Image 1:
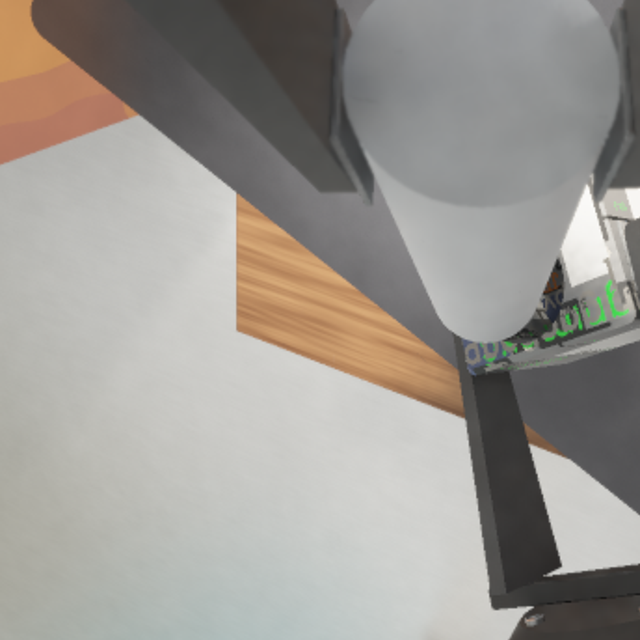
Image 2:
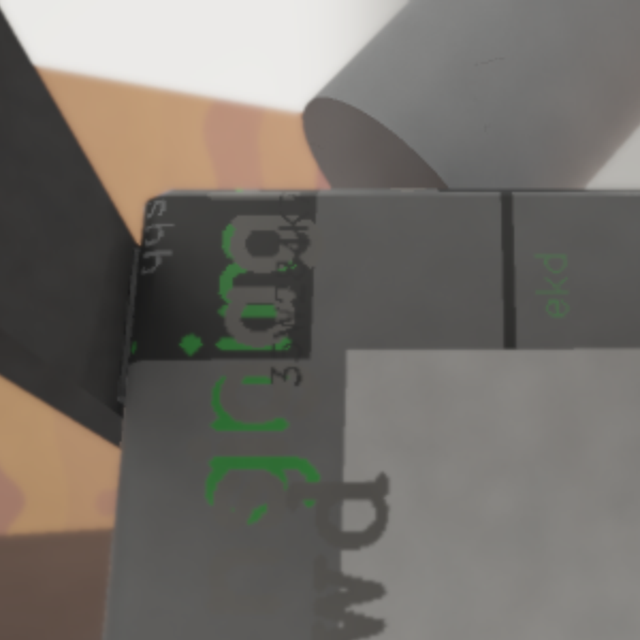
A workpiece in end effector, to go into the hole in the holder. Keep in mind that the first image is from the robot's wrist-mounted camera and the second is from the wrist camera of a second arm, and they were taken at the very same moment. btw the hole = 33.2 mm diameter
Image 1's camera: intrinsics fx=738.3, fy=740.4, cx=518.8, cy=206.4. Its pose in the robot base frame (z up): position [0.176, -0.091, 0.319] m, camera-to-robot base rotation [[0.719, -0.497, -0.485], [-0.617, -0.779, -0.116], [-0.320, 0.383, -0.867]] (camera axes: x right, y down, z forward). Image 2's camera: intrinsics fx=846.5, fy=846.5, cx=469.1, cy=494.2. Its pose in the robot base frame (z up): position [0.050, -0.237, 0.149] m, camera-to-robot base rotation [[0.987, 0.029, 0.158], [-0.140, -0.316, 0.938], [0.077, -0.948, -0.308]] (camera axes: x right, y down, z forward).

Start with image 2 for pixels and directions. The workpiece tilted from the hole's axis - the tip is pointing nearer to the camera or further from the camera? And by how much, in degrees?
5° further

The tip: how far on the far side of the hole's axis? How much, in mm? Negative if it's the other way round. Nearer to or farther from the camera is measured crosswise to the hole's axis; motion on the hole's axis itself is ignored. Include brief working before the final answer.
Image 2: tip at [397, 207], hole at [424, 280]
Image 1: tip at [485, 287], hole at [516, 285]
Let g be the gap along the axis, d the offset away from image 2's camera, and s the offset to the right in image 2
s ≈ -3.3 mm
In image 2 it looks 8.7 mm out along the axis: 0.88 g - 0.47 d - 0.01 s = 8.7
In image 1 it looks 0.6 mm across the axis (down is positive): -0.93 d - 0.38 s = 0.6
Solving: g = 10.2 mm, d = 0.7 mm
So: +0.7

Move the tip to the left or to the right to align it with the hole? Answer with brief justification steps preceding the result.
Tip at [397, 207], hole at [424, 280]
Gap along the axis ≈ 10.1 mm
Pushed straight in, it lands at [396, 282]
Its miss has a component of 27.4 px to the left
Scale that way ≈ 8.41 px/mm
Offset = 27.4 / 8.41 = 3.3 mm
So: right

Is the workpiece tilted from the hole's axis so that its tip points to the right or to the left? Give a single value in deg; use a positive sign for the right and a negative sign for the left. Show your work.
Tip at [397, 207]
30 mm back along its center line: [550, 45]
If it were straight, that would be at [400, 4]
The difference has a component of 148.4 px to the right
At about 7.69 px/mm, that's 148.4 / 7.69 = 19.3 mm
Its rear end leans asin(19.3 / 30) = 40° that way, so its tip points to the left
So: -40

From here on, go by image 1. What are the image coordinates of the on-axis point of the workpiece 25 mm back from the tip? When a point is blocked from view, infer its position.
[485, 269]

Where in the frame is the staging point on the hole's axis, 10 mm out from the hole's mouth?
[495, 285]

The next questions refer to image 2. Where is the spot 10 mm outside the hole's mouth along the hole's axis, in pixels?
[424, 206]

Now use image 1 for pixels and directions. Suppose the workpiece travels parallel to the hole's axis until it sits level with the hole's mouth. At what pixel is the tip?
[507, 287]
